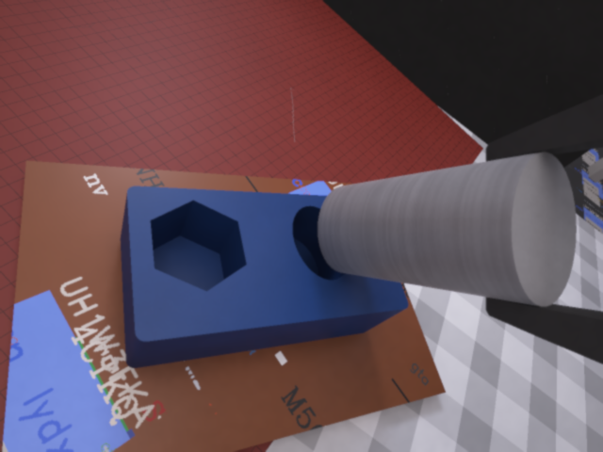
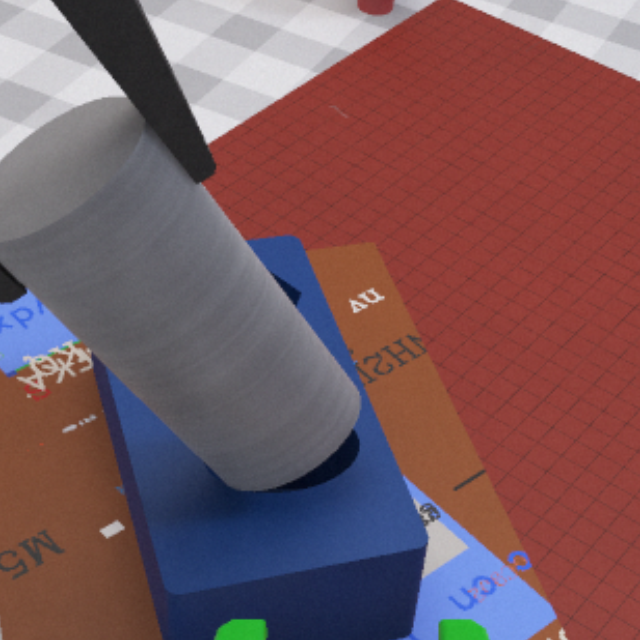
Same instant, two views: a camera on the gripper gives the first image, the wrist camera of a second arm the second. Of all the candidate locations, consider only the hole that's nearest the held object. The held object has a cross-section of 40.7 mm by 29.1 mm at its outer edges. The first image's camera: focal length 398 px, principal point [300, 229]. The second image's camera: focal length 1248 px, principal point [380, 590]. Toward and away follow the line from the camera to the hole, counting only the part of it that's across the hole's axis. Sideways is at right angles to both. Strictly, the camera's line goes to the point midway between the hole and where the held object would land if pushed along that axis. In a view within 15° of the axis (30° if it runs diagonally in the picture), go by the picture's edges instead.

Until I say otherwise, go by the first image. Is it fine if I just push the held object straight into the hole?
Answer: Not yet. Swing the held object's upper end 24 deg to the left and 20 deg away from the viewer, pivoting on its tip. Shift the held object 4.1 mm to the left and 4.8 mm toward the viewer. Then slide it straight in.
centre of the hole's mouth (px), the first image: [320, 241]
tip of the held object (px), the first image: [344, 229]
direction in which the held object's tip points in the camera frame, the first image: [-0.47, 0.00, 0.88]
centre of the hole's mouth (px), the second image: [282, 449]
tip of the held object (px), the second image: [288, 433]
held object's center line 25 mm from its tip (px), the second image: [237, 375]
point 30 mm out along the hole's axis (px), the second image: [284, 361]
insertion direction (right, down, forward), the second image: [-0.08, 0.61, 0.79]
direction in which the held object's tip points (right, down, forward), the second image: [0.41, 0.43, 0.80]
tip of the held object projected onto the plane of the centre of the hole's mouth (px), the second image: [286, 466]
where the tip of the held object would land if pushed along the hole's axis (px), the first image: [332, 241]

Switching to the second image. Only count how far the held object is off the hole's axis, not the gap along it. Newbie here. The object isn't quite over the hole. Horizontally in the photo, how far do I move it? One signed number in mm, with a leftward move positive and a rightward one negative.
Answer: +1.3 mm

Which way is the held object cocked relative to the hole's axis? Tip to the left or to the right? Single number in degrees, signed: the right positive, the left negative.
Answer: 29
